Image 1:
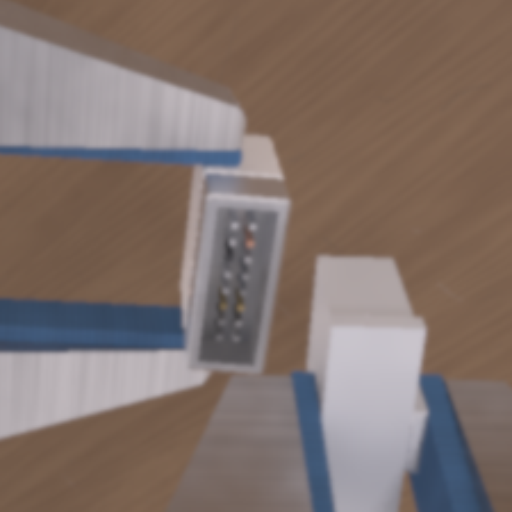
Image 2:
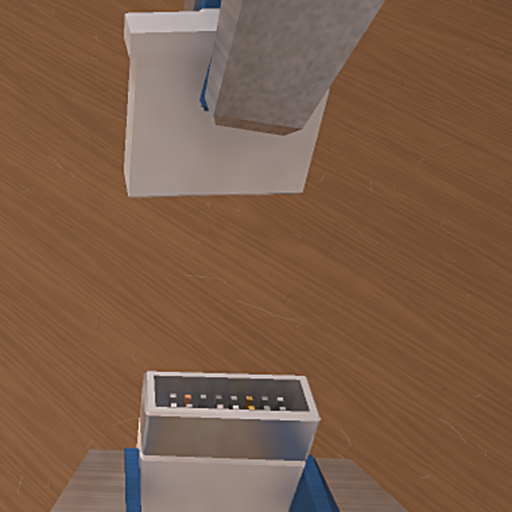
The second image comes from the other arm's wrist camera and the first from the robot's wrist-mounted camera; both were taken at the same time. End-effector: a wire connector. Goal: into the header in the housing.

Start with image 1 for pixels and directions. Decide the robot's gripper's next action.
Tilt the wire connector's rear end 3 deg right, pivoting on its leading end. Turn it 4 deg clockwise, as seen from its rear end. Move the wire connector 8.9 mm left and 2.2 mm away from the camera. Then guide it straight in.
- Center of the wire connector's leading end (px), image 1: (343, 351)
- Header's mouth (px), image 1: (236, 289)
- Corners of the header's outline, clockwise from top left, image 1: (217, 206), (278, 211), (254, 366), (197, 361)
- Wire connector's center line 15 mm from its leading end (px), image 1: (362, 438)
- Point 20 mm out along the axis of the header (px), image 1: (251, 375)
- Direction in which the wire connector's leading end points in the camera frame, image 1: [0.08, -0.50, 0.86]
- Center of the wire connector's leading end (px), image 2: (209, 183)
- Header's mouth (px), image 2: (229, 393)
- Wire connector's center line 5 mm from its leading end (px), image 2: (217, 137)
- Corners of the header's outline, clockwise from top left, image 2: (153, 375), (299, 379), (310, 411), (155, 406)
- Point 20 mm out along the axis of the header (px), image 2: (260, 245)
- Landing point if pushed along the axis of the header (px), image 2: (184, 358)
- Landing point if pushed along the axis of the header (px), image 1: (310, 251)
